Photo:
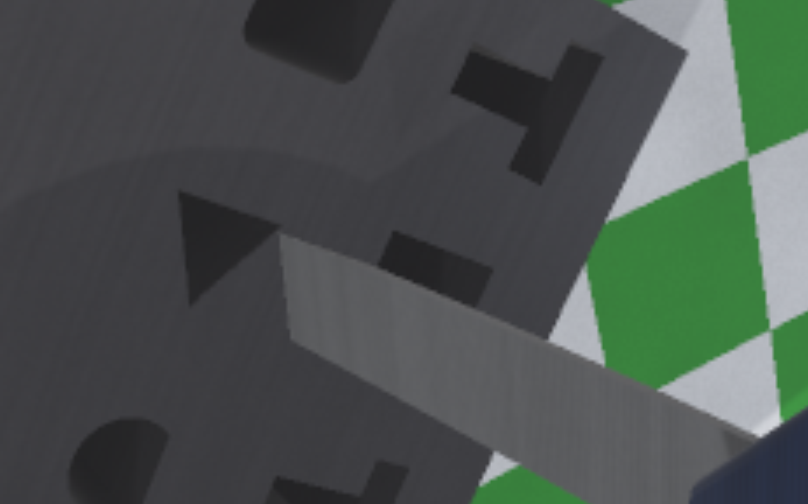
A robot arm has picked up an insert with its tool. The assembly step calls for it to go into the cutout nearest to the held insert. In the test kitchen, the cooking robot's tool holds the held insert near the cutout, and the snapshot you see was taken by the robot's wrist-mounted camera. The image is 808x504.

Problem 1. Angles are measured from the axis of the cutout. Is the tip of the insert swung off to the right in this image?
No.
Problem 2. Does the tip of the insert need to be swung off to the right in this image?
Yes.
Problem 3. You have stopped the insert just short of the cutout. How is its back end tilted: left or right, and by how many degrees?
Right, 2°
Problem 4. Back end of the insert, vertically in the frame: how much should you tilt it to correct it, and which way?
5°, down
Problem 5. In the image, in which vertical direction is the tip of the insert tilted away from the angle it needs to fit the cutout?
Down
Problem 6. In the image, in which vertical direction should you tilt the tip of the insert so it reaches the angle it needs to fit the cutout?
Up
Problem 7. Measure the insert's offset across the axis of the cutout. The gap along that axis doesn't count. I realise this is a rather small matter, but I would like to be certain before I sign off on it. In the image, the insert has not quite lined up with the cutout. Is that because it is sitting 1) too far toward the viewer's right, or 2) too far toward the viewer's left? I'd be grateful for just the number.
1
